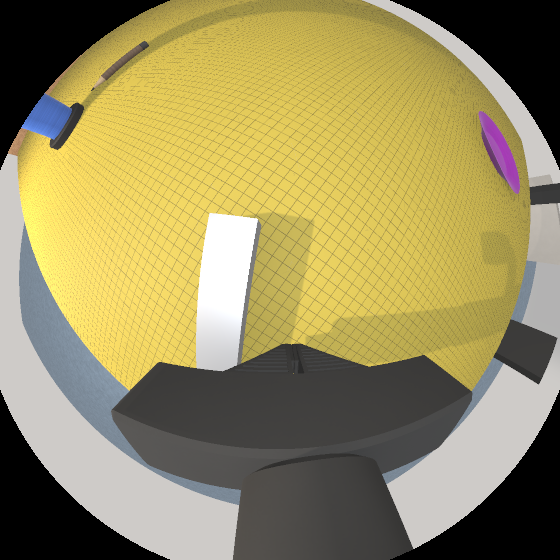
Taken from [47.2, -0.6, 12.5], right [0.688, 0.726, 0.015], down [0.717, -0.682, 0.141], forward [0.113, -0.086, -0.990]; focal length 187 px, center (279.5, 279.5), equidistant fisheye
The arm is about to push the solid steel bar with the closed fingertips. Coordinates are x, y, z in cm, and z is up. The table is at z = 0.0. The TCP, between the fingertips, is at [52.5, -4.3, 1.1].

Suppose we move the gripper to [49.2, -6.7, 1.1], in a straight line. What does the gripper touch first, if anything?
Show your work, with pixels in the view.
Path of the gripper's tip: [291, 350] to [232, 339]
Height above the table: 1.1 cm to 1.1 cm
After 2.0 cm, a finger hits the solid steel bar at [238, 344].
Answer: The solid steel bar

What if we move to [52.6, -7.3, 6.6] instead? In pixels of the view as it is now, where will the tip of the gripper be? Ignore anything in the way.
[254, 434]

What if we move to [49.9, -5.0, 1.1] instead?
[257, 330]
